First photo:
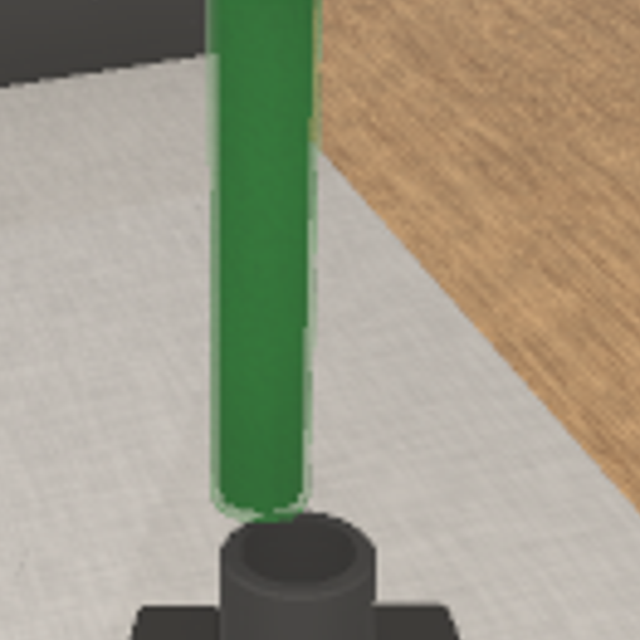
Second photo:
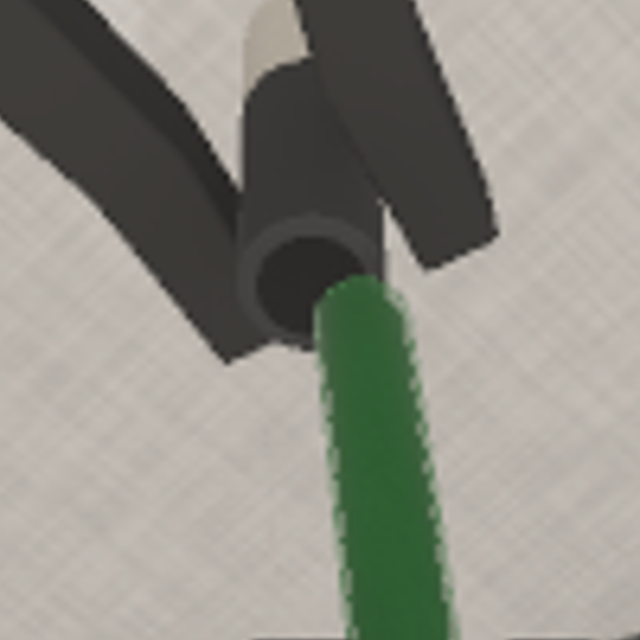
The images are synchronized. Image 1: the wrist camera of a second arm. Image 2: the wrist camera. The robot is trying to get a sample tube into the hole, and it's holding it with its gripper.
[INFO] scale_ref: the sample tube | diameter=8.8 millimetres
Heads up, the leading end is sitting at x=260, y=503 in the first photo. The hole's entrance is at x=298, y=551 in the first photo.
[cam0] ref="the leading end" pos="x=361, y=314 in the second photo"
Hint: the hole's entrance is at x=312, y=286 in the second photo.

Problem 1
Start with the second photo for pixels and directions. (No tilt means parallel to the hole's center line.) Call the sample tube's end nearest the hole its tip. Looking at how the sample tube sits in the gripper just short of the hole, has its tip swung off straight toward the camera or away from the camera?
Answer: Its tip has swung 7° toward the camera.

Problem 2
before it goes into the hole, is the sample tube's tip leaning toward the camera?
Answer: yes
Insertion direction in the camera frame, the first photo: [-0.01, 0.80, 0.60]
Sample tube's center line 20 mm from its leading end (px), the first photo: x=262, y=285
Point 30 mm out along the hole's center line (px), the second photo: x=315, y=462

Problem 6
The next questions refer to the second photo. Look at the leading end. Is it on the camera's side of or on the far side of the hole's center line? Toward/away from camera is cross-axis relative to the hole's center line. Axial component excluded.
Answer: Far side

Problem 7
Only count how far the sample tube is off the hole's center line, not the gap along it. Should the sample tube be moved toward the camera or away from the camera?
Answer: toward the camera
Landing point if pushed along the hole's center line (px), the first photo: x=260, y=531
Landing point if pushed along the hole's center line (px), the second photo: x=360, y=298
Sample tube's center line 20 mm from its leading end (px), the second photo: x=379, y=452

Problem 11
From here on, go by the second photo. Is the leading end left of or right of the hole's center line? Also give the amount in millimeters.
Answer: 4 mm right

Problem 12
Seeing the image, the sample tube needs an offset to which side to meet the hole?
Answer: The left
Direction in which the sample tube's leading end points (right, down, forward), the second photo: [-0.10, -0.68, 0.73]
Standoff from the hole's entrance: 3 mm
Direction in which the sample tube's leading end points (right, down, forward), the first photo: [-0.02, 0.87, 0.49]

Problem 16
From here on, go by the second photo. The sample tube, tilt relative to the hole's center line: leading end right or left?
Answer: Left

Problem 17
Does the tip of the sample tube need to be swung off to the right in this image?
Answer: Yes.
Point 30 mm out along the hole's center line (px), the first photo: x=304, y=233
